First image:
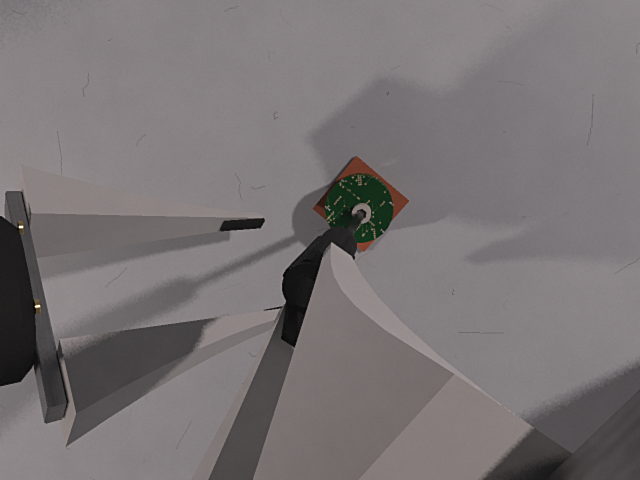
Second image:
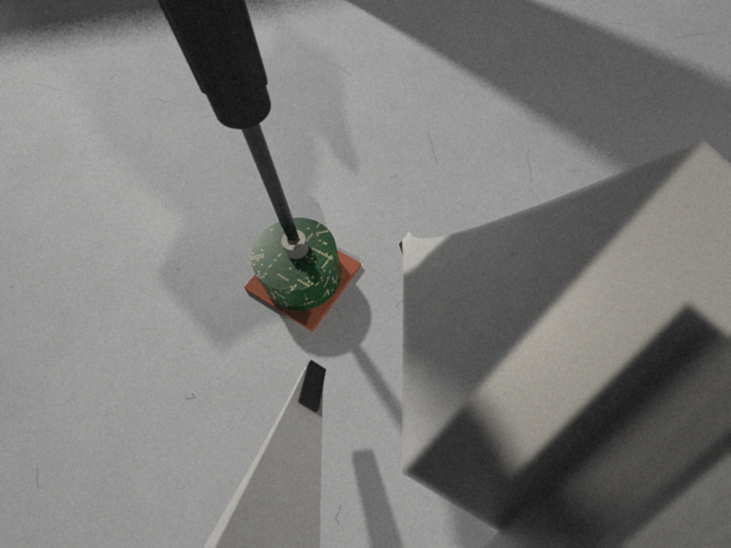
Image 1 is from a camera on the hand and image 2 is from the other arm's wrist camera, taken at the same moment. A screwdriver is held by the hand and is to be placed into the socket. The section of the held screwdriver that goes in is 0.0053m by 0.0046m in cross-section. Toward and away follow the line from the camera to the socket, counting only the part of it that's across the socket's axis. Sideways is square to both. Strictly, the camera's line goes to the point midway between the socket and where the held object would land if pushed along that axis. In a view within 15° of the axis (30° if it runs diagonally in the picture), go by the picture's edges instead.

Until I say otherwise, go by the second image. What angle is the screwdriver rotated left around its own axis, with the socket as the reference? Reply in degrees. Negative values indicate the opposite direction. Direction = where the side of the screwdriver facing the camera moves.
-3.5

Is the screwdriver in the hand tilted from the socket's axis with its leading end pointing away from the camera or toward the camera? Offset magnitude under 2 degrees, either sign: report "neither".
away

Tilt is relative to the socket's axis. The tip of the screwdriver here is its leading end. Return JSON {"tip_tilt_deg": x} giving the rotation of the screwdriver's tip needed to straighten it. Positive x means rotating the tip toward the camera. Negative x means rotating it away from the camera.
{"tip_tilt_deg": 5.0}

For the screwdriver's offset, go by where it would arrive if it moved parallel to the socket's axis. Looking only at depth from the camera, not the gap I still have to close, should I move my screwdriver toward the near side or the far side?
Toward the far side.
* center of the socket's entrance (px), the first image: x=361, y=214
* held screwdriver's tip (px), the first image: x=359, y=215
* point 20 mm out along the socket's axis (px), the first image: x=360, y=220
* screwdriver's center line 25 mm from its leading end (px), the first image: x=353, y=224
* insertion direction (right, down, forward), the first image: [0.11, -0.19, 0.97]
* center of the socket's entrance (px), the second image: x=293, y=239
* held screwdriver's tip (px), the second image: x=292, y=236
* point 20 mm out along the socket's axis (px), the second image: x=282, y=210
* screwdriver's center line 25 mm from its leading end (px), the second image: x=279, y=201
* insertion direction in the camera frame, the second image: [0.06, 0.48, 0.88]
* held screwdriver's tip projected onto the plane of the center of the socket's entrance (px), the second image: x=294, y=241
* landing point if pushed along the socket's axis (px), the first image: x=359, y=214
